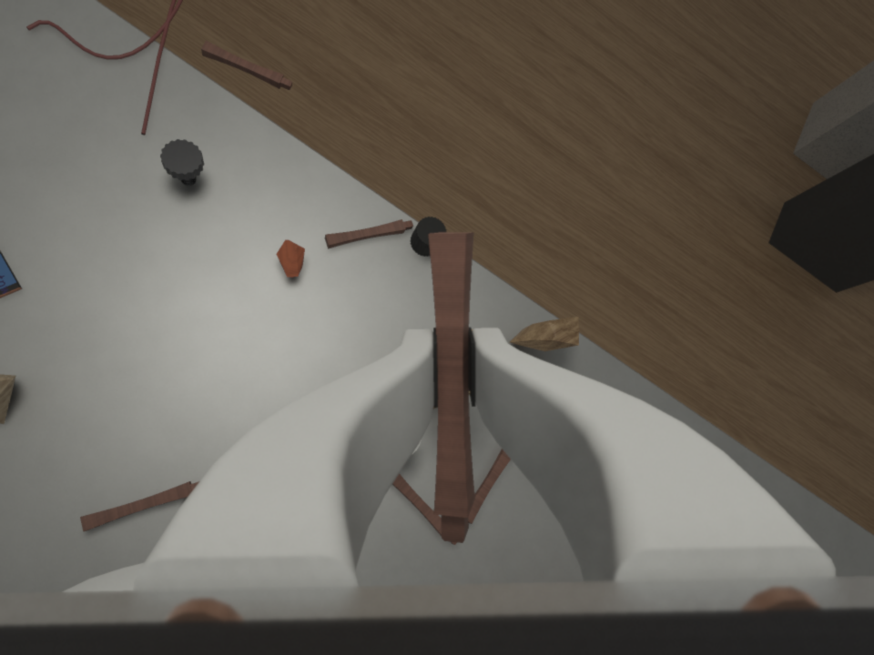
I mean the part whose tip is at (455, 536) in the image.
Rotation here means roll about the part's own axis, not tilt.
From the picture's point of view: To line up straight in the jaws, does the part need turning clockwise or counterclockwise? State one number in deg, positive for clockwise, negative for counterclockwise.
-14
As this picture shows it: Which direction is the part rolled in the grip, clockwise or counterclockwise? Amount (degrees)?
14° clockwise
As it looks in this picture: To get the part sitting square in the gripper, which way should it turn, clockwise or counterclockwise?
counterclockwise
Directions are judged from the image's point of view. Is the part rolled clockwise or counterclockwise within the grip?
clockwise
